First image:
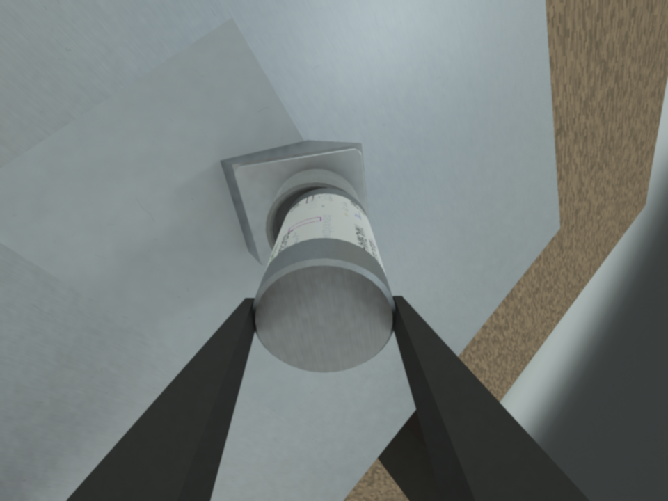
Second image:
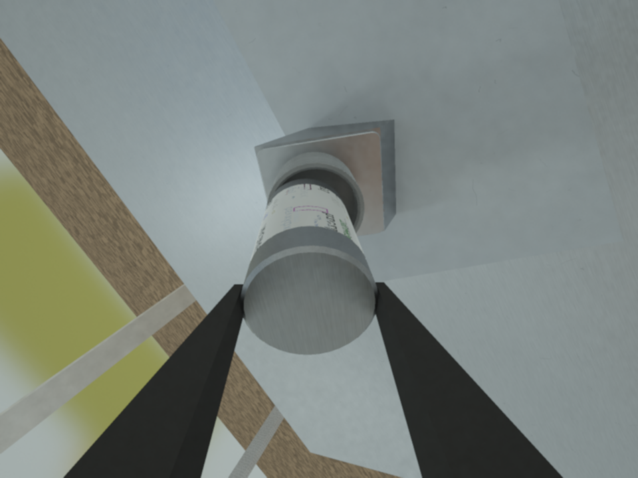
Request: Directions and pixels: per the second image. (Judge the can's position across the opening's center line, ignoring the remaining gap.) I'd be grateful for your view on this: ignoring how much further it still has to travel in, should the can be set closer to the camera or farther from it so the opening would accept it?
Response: closer

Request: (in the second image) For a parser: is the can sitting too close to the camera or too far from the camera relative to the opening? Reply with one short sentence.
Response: It is too far from the camera.

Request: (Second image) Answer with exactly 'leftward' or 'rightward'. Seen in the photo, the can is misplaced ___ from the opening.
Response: leftward
